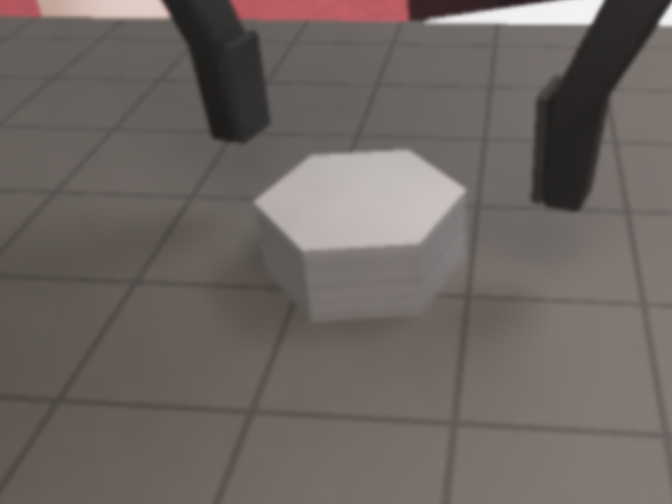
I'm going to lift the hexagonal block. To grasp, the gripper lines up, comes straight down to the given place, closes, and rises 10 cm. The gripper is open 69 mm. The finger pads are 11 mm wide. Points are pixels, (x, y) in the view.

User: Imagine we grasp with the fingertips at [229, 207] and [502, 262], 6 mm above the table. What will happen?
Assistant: It's held firmly, and lifts cleanly.
